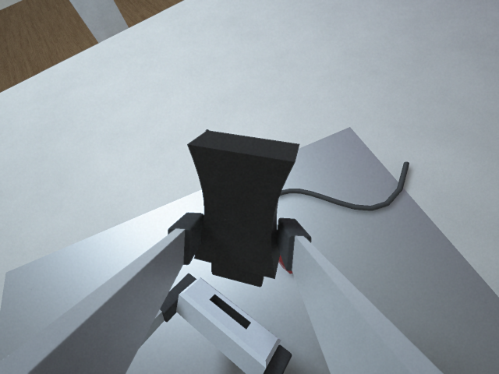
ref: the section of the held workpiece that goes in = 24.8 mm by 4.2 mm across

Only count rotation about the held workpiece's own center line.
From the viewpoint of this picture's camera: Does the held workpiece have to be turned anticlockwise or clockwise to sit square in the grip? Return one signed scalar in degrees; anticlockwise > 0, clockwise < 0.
14
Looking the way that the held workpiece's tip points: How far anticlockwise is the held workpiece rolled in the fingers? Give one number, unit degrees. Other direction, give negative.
-14
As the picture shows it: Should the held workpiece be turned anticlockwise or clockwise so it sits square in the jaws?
Anticlockwise
